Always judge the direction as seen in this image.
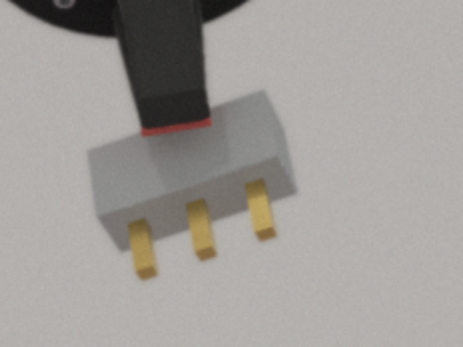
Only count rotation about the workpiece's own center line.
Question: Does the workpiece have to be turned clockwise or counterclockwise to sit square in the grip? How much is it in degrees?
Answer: 15 deg clockwise
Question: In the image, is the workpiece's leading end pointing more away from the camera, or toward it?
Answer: Toward
